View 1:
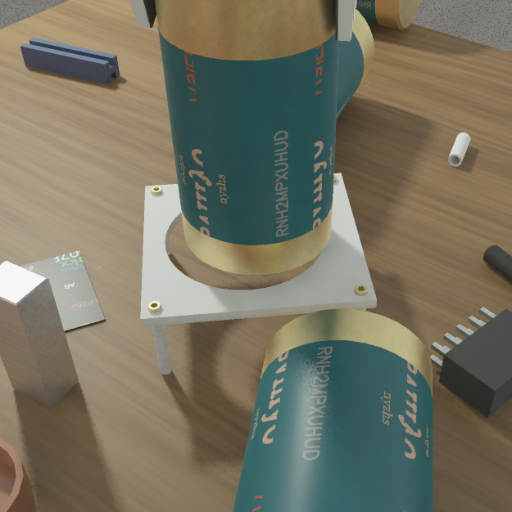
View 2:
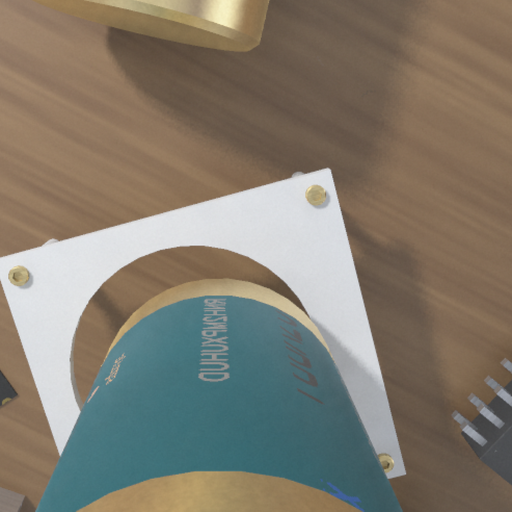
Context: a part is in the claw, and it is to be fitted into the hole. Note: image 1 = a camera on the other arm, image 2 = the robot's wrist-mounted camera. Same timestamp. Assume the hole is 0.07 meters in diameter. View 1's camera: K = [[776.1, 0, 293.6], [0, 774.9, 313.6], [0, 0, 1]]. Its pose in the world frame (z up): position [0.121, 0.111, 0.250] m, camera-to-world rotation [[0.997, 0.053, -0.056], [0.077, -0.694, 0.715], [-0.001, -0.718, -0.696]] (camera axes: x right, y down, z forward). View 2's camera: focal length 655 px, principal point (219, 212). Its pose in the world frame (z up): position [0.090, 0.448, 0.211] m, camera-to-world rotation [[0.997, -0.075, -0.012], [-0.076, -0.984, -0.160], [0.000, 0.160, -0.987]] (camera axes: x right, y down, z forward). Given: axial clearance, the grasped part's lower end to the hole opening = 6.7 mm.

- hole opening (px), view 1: (245, 236)
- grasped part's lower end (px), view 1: (258, 230)
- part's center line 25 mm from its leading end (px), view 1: (256, 181)
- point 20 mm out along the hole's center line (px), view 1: (242, 199)
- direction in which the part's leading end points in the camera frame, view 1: [0.00, 0.72, 0.70]
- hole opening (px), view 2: (195, 368)
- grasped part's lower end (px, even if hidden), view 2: (219, 389)
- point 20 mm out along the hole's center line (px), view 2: (192, 400)
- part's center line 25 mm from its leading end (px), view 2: (219, 435)
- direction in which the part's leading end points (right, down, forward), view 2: [0.00, -0.16, 0.99]
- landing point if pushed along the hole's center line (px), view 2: (219, 379)
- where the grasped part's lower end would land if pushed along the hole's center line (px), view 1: (258, 242)

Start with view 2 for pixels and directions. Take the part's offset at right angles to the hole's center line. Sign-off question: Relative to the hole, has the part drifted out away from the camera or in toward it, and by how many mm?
Out away from the camera, 3.0 mm

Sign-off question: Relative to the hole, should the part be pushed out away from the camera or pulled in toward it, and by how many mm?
In toward the camera, 3.0 mm

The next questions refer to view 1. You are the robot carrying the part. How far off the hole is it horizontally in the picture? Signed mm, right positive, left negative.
+5.8 mm

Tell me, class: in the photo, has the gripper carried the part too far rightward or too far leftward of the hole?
It has carried it too far rightward.
